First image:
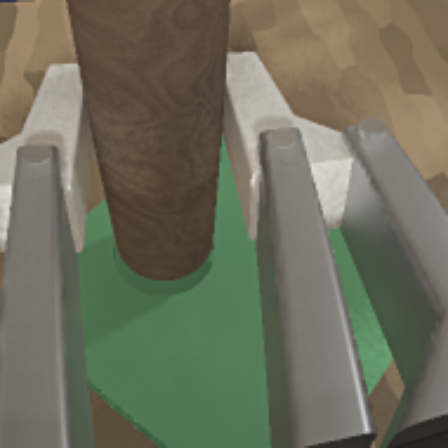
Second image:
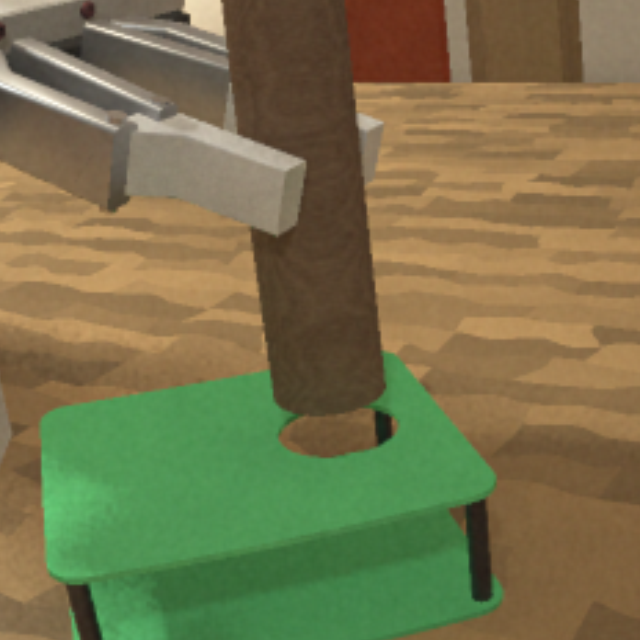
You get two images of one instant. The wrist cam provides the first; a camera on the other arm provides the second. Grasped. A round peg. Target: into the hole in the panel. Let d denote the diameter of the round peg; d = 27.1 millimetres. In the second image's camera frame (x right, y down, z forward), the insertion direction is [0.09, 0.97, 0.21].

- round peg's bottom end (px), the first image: (164, 237)
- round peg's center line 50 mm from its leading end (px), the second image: (305, 191)
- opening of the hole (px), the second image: (338, 428)
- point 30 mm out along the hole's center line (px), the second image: (324, 314)
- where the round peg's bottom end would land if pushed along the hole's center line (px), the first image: (165, 252)
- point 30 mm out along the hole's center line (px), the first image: (160, 200)
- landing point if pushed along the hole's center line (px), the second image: (334, 428)
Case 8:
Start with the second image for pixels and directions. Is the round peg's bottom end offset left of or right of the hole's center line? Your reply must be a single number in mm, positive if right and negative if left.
-0.9
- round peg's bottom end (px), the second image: (329, 390)
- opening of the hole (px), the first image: (163, 250)
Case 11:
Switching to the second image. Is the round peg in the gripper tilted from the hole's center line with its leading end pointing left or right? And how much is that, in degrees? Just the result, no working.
0°
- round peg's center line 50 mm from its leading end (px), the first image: (157, 130)
